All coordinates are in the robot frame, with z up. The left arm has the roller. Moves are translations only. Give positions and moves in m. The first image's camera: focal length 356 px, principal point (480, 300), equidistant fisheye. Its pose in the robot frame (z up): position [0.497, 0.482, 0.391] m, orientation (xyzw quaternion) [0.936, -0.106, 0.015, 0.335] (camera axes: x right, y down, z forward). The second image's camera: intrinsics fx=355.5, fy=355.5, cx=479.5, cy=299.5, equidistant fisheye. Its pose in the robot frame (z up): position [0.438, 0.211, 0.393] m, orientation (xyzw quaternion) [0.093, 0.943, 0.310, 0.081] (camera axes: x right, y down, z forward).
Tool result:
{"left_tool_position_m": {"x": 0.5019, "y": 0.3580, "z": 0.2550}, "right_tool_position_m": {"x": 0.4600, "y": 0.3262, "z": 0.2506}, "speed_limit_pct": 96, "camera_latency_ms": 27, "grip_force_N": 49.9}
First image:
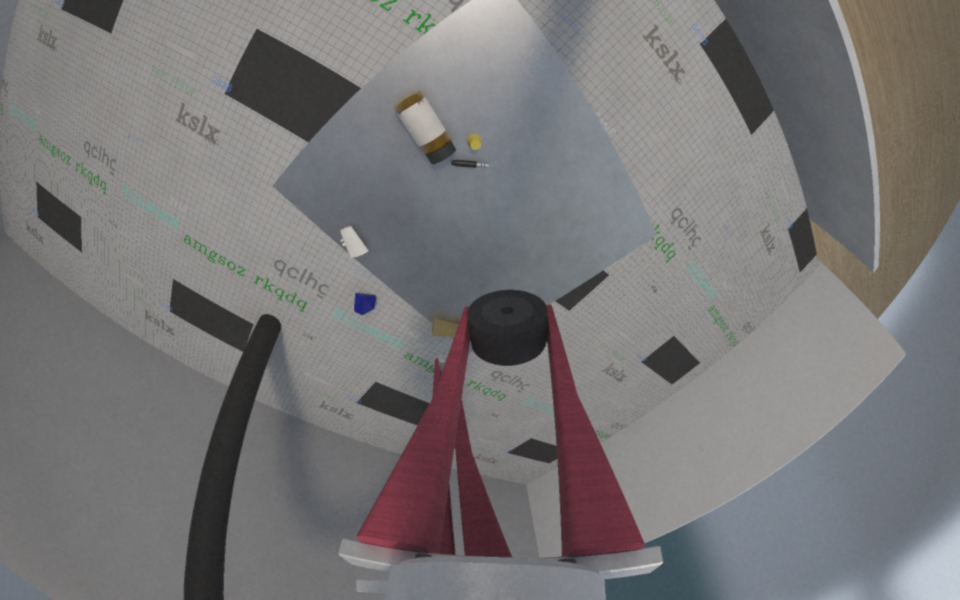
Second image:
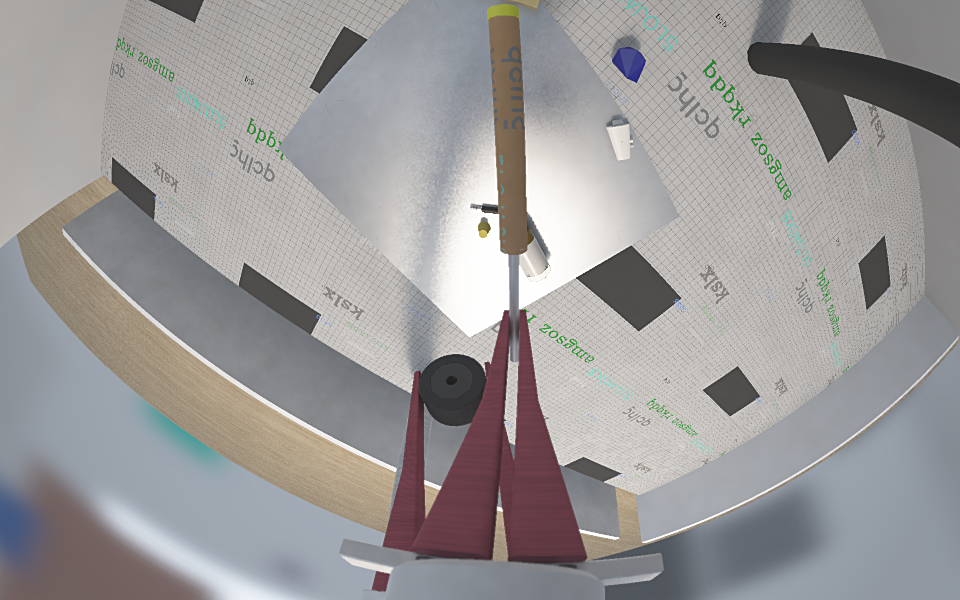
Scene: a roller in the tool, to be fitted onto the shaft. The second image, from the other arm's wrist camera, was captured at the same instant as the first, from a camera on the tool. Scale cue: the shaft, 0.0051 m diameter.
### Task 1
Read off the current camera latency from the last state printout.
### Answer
27 ms

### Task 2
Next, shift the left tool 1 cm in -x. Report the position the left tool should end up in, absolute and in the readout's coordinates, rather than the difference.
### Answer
{"x": 0.4919, "y": 0.3580, "z": 0.2550}
